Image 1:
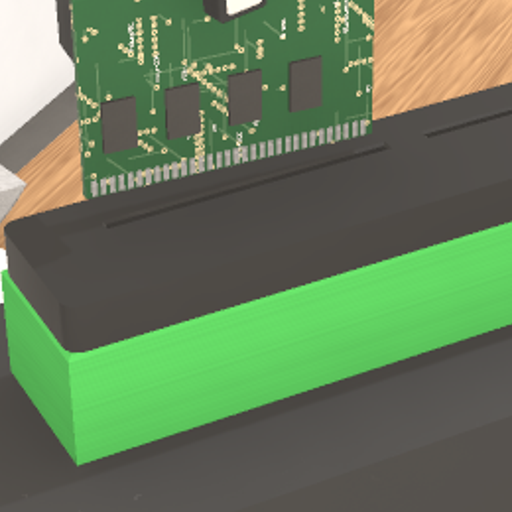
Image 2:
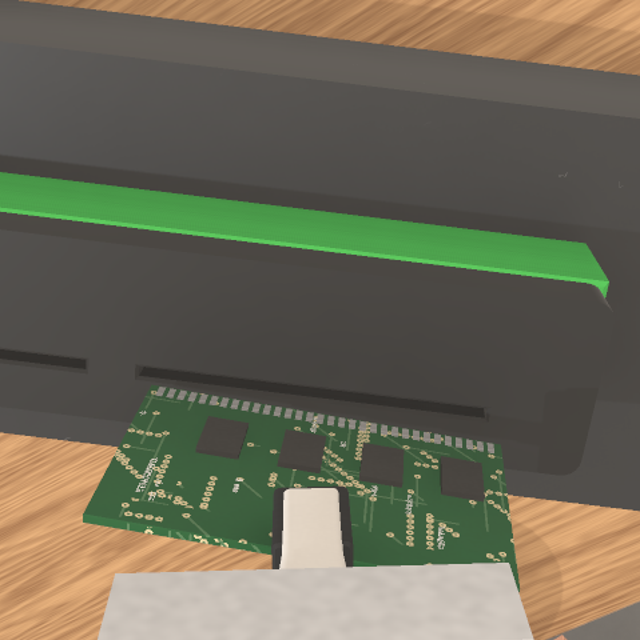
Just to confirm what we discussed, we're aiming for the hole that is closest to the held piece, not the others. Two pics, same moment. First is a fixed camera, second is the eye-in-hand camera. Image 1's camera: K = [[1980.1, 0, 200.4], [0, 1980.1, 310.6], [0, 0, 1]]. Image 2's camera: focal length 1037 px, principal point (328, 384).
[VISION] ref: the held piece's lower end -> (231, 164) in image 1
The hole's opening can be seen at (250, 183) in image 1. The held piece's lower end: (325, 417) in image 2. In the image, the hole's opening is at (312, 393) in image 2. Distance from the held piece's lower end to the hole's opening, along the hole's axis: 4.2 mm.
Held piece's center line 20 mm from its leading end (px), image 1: (229, 78)
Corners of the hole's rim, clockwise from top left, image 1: (108, 221), (380, 144), (384, 148), (112, 225)
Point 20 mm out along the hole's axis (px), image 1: (248, 100)
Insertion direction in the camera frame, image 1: [0.03, 0.82, 0.57]
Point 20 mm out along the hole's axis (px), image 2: (304, 441)
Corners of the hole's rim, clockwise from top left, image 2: (143, 368), (482, 409), (481, 419), (142, 377)
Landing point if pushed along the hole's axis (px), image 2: (326, 408)
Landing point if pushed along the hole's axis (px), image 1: (231, 181)
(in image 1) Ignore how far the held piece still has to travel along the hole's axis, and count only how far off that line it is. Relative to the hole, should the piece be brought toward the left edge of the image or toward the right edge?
It should be brought toward the right edge.
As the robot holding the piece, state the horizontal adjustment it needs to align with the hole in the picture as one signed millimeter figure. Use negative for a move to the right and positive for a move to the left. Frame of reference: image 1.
-3.9 mm
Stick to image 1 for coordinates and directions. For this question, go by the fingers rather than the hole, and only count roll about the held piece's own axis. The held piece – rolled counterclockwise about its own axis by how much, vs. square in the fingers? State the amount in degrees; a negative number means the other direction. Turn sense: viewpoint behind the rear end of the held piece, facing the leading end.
-9
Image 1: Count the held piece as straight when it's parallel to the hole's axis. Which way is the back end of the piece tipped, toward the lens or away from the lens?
Away from the lens
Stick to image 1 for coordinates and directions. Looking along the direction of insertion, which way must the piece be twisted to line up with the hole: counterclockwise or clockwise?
counterclockwise
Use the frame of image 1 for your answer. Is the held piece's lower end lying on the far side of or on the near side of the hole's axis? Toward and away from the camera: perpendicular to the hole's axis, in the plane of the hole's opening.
Far side
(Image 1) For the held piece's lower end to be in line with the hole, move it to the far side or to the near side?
Near side
